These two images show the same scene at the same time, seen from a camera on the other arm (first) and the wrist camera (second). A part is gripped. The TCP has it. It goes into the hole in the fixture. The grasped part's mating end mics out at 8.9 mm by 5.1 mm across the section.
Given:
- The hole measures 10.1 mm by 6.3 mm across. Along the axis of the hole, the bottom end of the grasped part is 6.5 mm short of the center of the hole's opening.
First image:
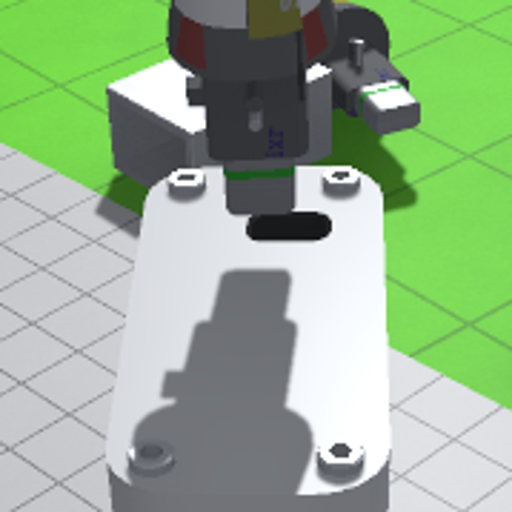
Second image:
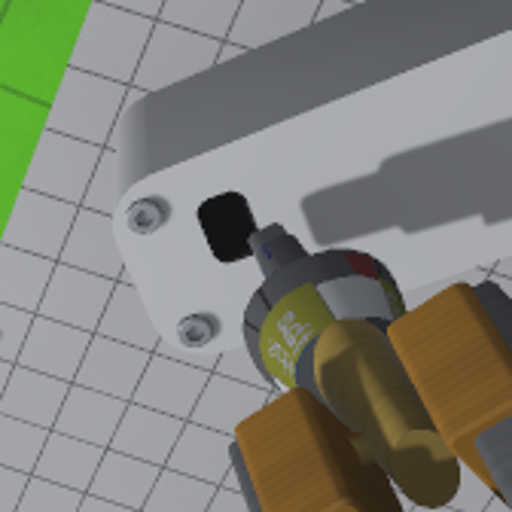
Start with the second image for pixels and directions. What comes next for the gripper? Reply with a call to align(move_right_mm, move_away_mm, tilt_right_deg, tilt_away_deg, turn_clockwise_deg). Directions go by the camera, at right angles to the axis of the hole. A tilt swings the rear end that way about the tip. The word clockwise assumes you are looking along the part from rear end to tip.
align(-5.4, -2.3, -10, 1, 2)
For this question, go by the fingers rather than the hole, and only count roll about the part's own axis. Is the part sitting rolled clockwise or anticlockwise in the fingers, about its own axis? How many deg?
Clockwise, 16°
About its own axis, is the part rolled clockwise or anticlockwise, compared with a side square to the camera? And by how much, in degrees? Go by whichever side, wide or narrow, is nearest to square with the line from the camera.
Clockwise, 9°
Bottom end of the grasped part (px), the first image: (261, 202)
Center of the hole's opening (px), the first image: (288, 226)
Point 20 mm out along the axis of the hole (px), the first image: (286, 83)
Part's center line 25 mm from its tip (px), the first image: (251, 30)
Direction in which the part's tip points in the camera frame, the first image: [0.08, 0.59, 0.80]
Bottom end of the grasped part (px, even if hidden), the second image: (273, 252)
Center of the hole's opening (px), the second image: (229, 227)
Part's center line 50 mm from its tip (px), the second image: (388, 415)
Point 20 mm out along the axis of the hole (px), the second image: (238, 287)
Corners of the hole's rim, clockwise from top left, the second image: (196, 206), (238, 190), (262, 248), (220, 263)
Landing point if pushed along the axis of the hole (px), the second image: (269, 233)
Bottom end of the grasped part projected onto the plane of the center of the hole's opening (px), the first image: (262, 246)
